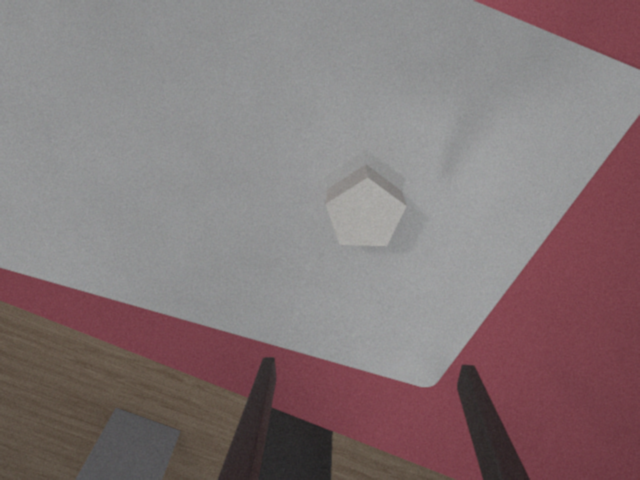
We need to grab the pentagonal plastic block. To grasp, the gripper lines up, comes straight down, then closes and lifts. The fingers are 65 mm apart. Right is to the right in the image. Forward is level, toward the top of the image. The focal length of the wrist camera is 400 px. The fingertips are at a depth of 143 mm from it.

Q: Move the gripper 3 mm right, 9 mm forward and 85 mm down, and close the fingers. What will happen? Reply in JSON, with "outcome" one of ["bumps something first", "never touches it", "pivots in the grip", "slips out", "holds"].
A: {"outcome": "holds"}

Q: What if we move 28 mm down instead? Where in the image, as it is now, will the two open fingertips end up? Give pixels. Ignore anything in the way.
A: (284, 316) and (441, 321)
